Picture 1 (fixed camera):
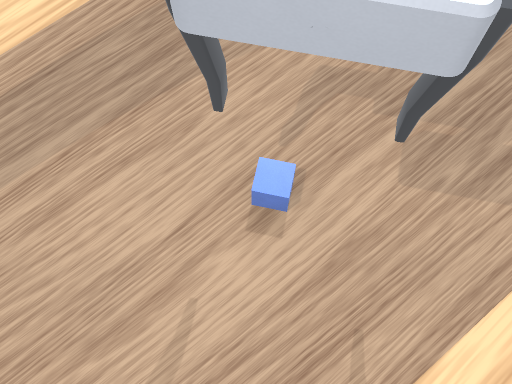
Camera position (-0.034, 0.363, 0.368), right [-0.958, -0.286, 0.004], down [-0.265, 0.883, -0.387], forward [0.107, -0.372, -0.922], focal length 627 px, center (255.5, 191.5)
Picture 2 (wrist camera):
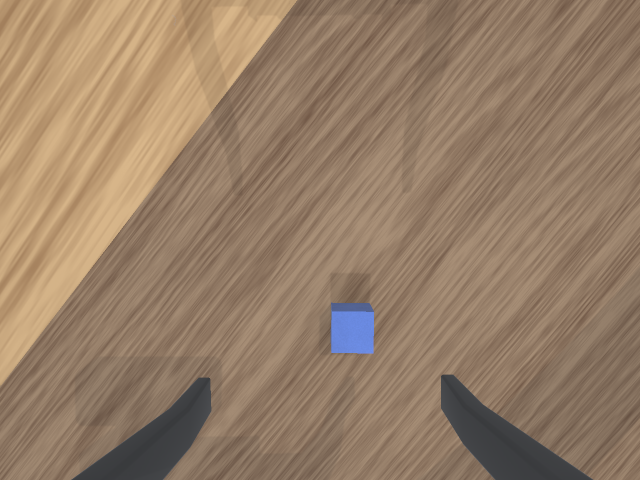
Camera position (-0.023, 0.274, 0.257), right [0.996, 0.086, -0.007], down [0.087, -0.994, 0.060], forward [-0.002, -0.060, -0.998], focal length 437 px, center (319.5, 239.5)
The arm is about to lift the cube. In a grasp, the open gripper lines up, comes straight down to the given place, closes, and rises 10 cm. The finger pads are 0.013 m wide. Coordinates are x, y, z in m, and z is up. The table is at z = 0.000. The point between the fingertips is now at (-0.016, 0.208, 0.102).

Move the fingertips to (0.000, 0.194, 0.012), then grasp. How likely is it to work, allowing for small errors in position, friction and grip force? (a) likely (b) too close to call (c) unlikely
b

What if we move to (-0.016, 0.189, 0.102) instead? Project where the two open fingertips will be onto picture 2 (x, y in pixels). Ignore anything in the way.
(207, 445) and (436, 443)

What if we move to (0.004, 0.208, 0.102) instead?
(265, 399) and (495, 397)

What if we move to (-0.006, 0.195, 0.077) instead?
(248, 405) and (446, 402)

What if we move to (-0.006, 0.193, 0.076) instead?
(248, 406) and (446, 404)

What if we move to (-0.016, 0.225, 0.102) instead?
(214, 349) and (445, 346)

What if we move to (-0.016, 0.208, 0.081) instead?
(223, 374) and (427, 371)

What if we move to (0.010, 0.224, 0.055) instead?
(295, 326) and (474, 323)

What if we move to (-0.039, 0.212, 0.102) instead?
(150, 379) and (381, 376)
